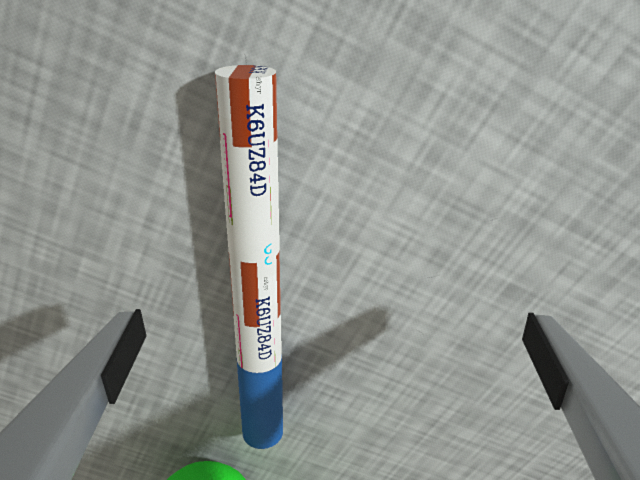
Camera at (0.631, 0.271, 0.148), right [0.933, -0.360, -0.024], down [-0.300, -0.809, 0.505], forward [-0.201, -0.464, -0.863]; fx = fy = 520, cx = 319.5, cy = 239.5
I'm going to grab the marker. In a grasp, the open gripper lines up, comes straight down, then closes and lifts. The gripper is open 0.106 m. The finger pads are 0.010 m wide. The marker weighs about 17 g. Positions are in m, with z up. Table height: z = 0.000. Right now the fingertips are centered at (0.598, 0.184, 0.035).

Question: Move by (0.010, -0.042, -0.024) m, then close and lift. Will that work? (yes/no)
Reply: no

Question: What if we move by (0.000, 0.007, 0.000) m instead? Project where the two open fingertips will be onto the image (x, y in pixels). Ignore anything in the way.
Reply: (131, 304) and (520, 307)

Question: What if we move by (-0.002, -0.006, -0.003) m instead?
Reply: (152, 334) and (518, 338)

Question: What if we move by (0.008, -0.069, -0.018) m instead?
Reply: (274, 423) and (564, 427)

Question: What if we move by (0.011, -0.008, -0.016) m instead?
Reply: (206, 299) and (550, 301)

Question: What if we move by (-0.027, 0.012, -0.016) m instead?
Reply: (64, 283) and (411, 286)

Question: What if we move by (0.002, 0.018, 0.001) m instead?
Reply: (114, 270) and (521, 273)

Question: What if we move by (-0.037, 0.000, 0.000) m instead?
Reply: (35, 355) and (394, 359)
